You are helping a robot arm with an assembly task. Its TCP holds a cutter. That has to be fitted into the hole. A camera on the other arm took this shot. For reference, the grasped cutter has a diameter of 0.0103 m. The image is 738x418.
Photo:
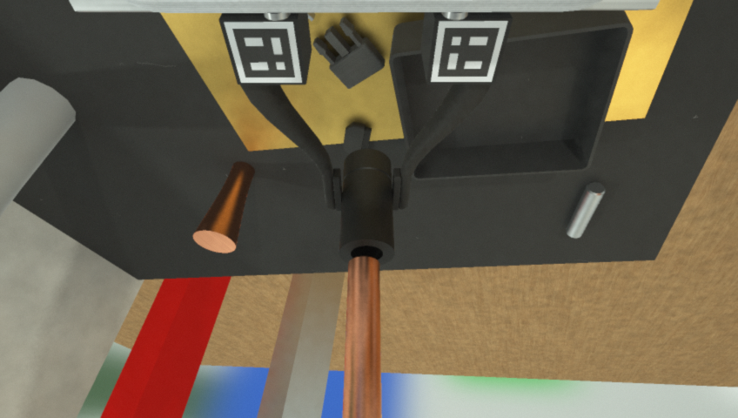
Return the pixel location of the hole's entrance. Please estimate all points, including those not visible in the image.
[366, 254]
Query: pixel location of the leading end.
[364, 261]
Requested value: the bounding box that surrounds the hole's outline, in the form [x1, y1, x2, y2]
[350, 245, 383, 261]
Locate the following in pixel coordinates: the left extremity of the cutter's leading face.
[351, 261]
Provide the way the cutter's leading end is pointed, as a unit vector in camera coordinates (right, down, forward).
[0.00, -0.81, 0.59]
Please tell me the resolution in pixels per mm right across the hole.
3.0
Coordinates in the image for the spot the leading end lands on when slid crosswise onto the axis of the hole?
[366, 259]
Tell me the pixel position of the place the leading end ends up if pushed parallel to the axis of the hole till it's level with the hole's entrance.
[364, 256]
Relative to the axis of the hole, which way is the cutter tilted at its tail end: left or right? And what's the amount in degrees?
0°
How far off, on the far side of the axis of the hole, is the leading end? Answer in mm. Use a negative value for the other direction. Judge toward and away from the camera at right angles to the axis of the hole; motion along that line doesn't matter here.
+1.3
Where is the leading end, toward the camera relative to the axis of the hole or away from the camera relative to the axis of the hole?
away
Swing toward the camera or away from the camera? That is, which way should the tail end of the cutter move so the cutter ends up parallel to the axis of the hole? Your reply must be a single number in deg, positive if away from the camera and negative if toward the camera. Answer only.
0
